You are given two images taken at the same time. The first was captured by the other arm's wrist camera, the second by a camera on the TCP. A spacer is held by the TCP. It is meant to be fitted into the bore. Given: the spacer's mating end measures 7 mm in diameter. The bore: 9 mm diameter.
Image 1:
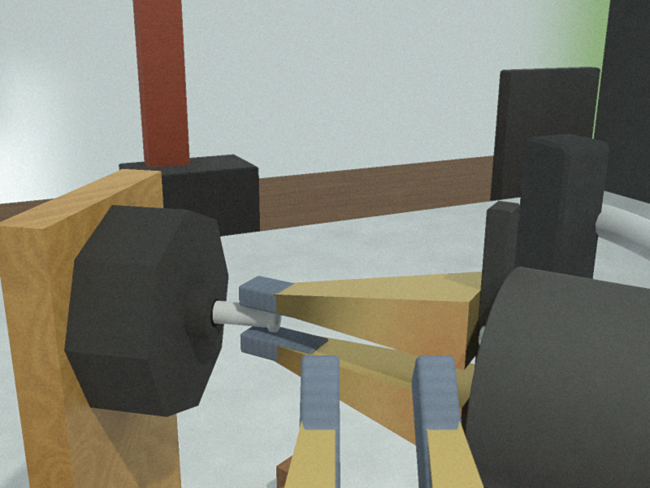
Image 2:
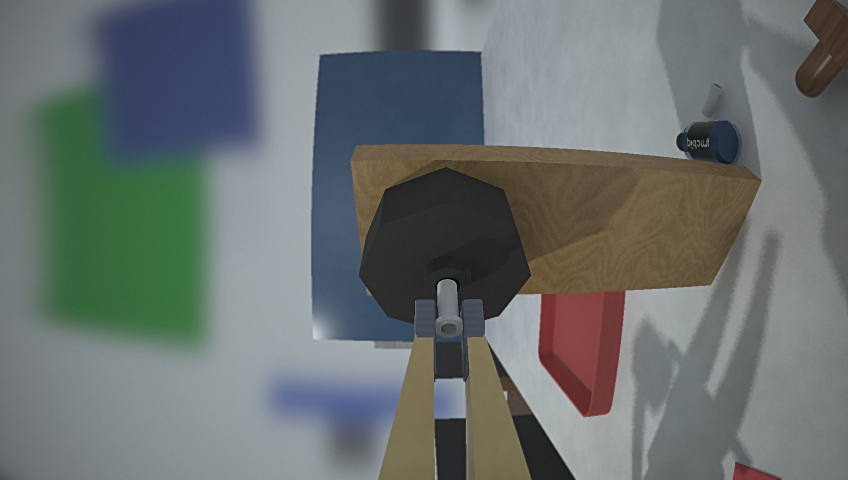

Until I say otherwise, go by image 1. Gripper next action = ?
It's lined up and straight, so slide it straight in.

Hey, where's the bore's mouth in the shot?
(215, 313)

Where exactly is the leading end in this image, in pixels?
(216, 312)

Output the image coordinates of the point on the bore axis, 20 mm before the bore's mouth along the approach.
(277, 318)

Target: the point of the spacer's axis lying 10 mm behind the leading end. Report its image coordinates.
(247, 314)

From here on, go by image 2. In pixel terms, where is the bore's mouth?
(447, 286)

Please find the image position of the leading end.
(447, 286)

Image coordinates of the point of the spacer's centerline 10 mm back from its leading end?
(448, 306)

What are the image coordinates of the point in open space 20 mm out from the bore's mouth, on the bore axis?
(450, 329)

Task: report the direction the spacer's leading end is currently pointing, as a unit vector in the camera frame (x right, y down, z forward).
[0.01, -0.61, 0.79]

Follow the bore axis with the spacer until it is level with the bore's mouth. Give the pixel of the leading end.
(447, 285)

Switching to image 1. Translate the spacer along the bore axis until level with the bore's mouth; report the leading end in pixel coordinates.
(216, 311)
